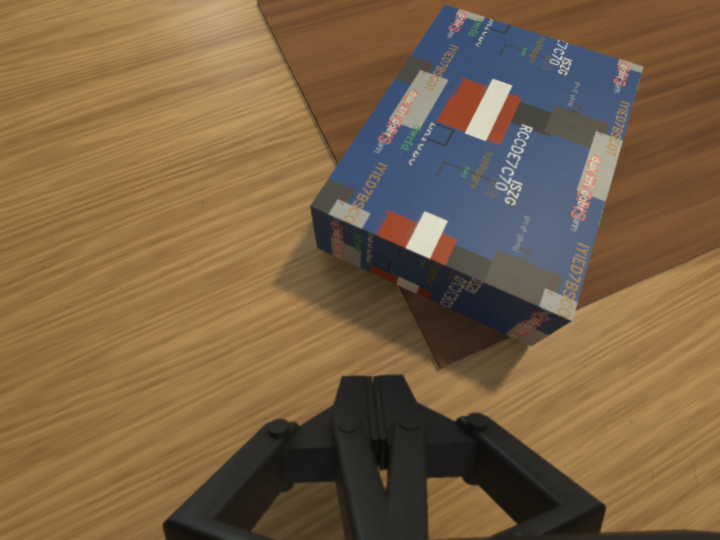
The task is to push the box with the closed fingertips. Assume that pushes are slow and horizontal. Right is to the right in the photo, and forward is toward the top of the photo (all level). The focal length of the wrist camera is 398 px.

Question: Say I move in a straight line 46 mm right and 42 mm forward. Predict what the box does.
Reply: It slides, and turns counterclockwise by about 15° (seen from above).
